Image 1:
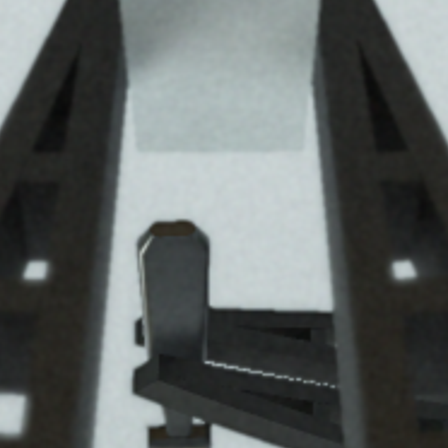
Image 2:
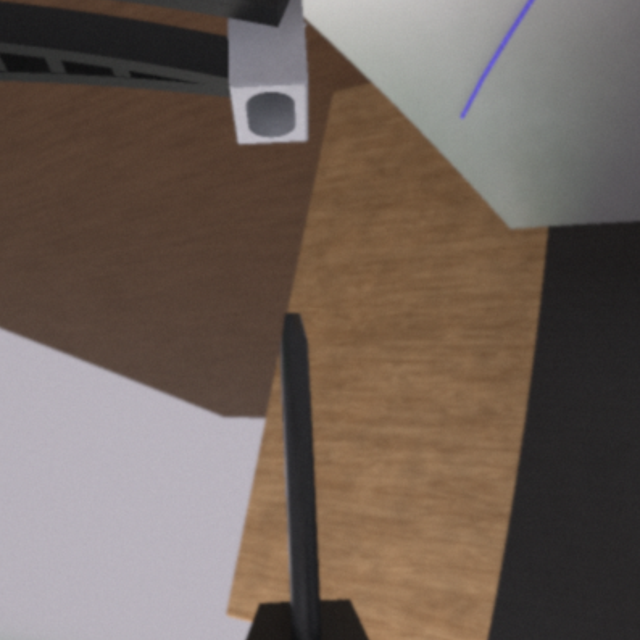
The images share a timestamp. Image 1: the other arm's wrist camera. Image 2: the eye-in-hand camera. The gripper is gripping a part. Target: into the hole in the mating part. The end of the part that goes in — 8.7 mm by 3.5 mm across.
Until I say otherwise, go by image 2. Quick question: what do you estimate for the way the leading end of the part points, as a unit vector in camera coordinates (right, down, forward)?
[-0.04, -1.00, 0.09]
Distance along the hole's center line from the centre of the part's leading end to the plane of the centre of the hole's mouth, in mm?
28.1 mm
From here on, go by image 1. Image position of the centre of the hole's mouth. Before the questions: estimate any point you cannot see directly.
x=219, y=108
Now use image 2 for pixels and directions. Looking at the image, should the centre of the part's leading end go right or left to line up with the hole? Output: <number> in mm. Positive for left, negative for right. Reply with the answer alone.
1.6
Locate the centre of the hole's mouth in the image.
x=271, y=115
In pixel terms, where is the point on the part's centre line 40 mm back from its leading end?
x=306, y=630
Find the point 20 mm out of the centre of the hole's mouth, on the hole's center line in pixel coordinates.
x=276, y=246
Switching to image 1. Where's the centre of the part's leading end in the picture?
x=172, y=228
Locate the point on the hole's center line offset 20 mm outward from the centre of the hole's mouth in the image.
x=220, y=207
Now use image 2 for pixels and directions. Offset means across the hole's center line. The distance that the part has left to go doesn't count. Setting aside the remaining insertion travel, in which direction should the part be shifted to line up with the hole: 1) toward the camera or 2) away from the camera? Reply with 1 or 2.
1
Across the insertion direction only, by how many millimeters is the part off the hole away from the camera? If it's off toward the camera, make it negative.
+5.3 mm
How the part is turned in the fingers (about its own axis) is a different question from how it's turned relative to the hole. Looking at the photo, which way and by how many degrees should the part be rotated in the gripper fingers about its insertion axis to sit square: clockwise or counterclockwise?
counterclockwise, 3°
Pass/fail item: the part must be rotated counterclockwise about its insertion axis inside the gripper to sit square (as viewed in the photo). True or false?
True
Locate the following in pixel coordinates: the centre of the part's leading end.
x=292, y=318
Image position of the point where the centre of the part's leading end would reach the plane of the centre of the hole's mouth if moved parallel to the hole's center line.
x=283, y=134
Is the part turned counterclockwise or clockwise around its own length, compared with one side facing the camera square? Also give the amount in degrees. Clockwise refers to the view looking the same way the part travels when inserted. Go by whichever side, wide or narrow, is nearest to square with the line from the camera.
clockwise, 3°
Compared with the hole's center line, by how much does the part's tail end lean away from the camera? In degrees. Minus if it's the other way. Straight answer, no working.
1
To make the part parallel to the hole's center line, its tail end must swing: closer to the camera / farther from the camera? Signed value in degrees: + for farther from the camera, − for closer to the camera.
-1
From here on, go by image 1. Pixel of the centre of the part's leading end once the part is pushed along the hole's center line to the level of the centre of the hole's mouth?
x=163, y=95
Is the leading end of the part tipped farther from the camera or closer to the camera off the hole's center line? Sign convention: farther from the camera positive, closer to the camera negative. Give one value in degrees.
0
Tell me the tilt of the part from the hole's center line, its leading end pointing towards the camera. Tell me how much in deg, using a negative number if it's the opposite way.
0
